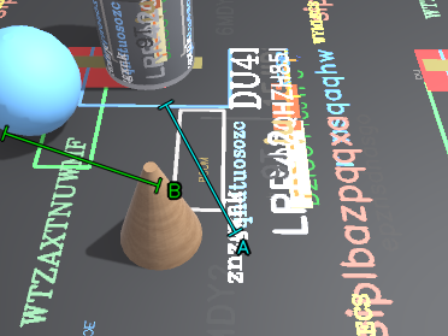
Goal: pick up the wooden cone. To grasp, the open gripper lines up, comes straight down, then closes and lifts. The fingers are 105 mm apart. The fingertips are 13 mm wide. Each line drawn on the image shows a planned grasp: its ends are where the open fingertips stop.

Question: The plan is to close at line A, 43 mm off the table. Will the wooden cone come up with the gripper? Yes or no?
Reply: No
